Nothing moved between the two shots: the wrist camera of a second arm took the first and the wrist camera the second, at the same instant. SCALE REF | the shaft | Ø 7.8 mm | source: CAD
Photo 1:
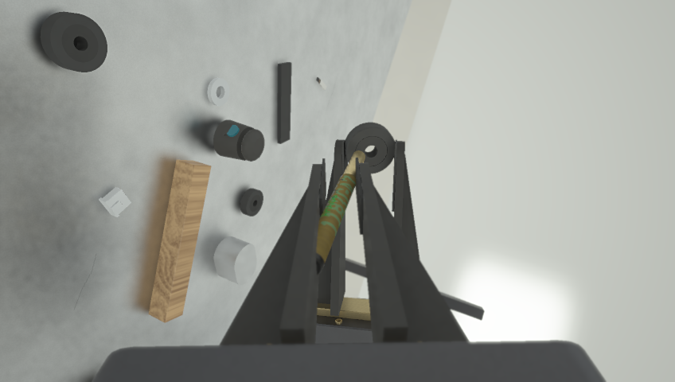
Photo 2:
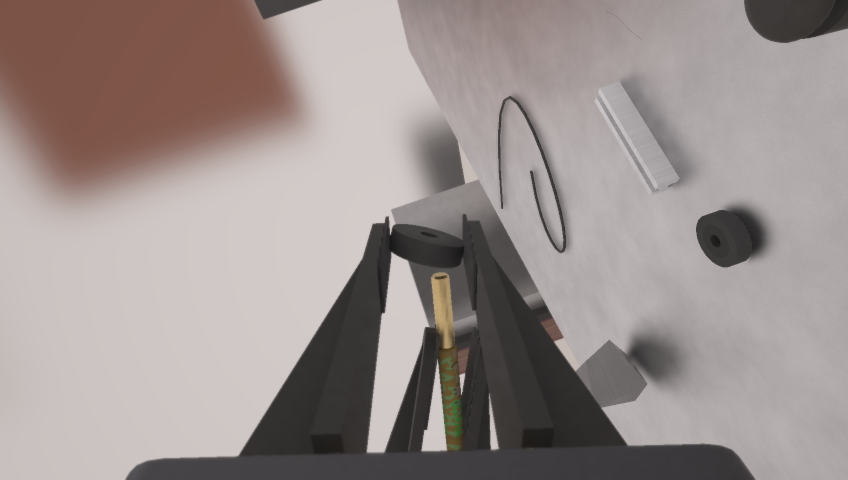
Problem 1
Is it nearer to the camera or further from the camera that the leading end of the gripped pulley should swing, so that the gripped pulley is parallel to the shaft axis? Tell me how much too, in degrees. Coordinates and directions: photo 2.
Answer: 0.2° nearer
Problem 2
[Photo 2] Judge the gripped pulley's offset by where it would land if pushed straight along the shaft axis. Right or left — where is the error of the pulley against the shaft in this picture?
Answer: Left
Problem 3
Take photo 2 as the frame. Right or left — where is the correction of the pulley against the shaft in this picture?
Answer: Right
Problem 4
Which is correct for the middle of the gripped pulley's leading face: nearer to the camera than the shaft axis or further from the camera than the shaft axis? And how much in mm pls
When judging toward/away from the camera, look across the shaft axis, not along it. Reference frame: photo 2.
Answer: 0 mm
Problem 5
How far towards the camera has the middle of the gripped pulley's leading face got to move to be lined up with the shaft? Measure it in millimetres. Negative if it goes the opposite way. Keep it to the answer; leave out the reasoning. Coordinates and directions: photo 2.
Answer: 0
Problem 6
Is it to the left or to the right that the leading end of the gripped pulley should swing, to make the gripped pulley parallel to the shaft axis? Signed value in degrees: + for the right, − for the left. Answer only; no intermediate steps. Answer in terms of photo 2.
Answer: 19.4
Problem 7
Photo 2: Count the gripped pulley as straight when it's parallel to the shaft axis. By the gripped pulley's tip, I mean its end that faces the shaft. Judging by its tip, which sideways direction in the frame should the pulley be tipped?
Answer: Right
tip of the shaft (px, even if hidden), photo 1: (359, 155)
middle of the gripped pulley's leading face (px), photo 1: (371, 151)
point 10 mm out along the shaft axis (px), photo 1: (362, 149)
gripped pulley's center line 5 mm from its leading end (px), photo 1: (369, 148)
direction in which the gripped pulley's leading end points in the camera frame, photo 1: [0.11, 0.47, -0.88]
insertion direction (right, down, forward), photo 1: [-0.22, 0.47, -0.85]
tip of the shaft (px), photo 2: (439, 274)
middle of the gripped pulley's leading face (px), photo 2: (423, 256)
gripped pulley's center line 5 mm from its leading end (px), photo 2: (426, 244)
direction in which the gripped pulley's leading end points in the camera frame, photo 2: [-0.24, 0.95, 0.20]
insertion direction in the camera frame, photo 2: [0.10, 0.97, 0.21]
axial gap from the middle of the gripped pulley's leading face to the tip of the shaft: 9 mm
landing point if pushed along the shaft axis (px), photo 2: (425, 276)
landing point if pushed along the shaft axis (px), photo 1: (369, 157)
